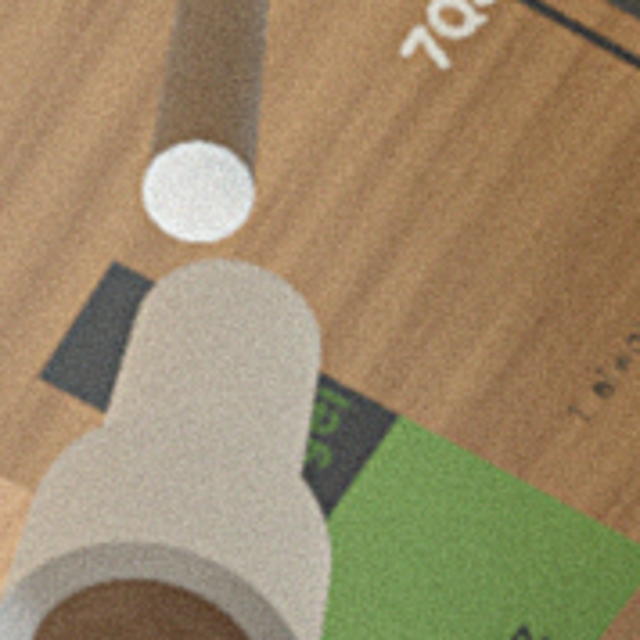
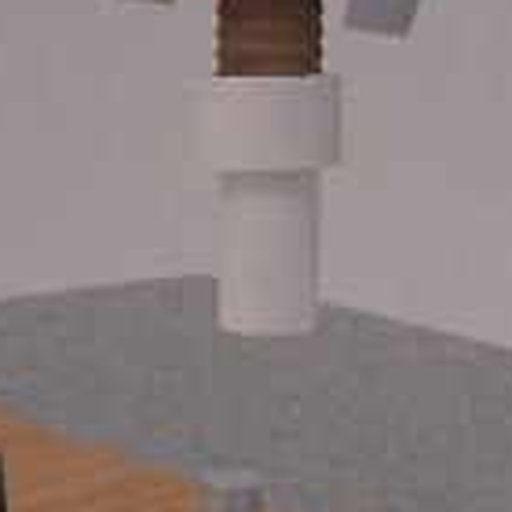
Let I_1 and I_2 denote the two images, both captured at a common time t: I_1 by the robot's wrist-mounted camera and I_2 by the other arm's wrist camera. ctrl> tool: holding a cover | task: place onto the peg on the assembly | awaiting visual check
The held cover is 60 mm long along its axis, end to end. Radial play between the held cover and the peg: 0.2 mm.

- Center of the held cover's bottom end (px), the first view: (228,340)
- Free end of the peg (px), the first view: (198,192)
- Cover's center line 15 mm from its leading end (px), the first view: (195,475)
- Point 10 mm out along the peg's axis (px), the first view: (189,259)
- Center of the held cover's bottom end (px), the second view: (269,326)
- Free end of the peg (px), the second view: (231,478)
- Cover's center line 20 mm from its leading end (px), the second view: (269,177)
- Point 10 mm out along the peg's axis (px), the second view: (236,408)
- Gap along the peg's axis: 22 mm
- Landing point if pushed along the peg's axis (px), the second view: (257,479)
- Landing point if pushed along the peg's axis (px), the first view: (242,186)

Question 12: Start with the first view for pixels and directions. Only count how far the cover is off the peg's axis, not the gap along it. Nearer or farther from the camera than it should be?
nearer

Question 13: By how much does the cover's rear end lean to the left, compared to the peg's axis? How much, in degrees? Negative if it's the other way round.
+5

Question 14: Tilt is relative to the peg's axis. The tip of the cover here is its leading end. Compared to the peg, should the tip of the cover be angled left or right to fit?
Left.

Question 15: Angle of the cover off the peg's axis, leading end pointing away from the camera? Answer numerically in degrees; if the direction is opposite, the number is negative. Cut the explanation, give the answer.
-1

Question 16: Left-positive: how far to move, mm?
3 mm
